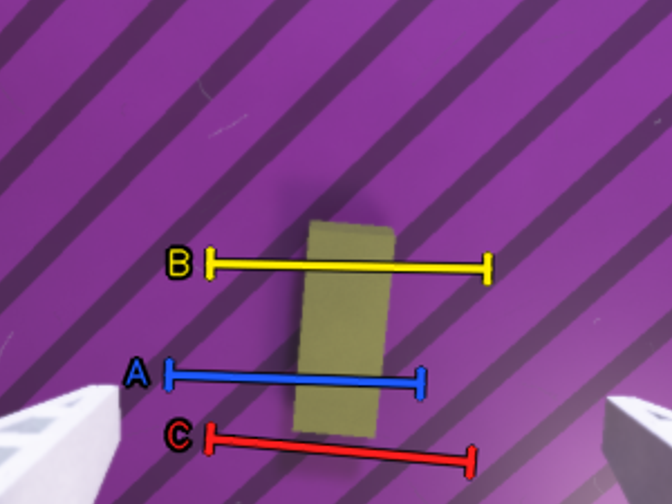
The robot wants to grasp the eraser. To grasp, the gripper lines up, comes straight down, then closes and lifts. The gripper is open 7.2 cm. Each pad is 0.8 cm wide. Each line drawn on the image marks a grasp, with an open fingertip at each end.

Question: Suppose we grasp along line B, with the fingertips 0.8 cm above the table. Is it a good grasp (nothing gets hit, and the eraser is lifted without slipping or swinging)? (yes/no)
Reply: yes
